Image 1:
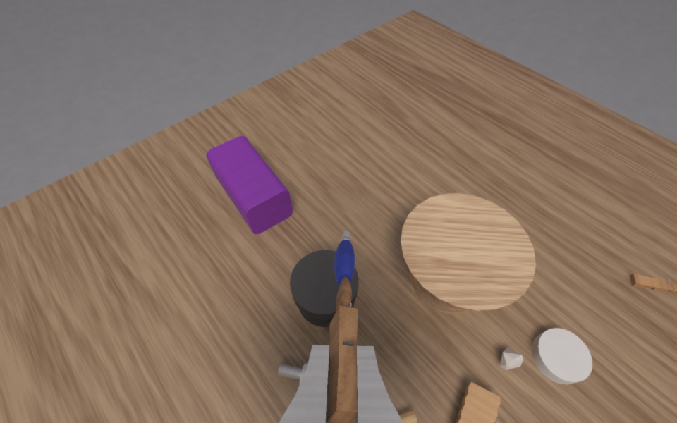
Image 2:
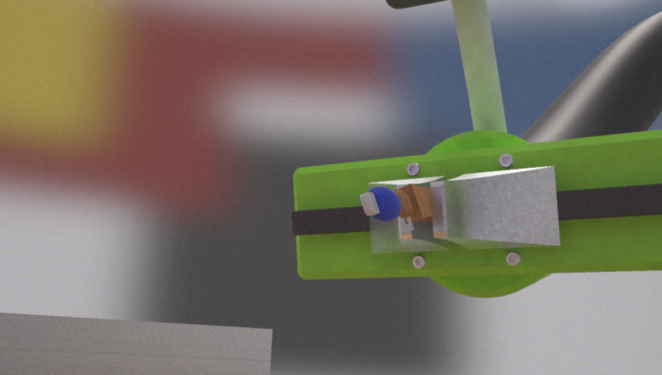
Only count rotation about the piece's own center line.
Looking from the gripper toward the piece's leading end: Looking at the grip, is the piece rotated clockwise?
Yes
